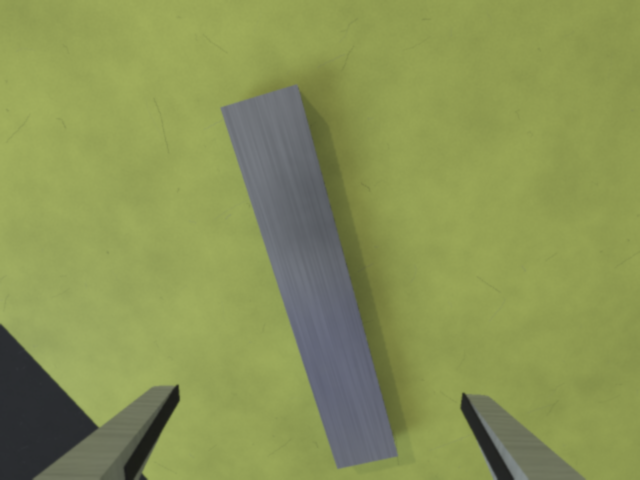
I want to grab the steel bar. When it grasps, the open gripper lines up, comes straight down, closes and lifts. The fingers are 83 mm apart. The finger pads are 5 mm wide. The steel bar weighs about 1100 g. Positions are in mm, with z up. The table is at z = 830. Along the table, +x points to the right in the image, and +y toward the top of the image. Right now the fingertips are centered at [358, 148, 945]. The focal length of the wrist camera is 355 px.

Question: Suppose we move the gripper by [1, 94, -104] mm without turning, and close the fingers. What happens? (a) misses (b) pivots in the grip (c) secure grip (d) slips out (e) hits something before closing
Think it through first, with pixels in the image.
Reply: Open fingertips: [243, 101] and [405, 104]
Their height above the table: 11 mm
Way in: a finger hits the steel bar at [241, 106].
Answer: e
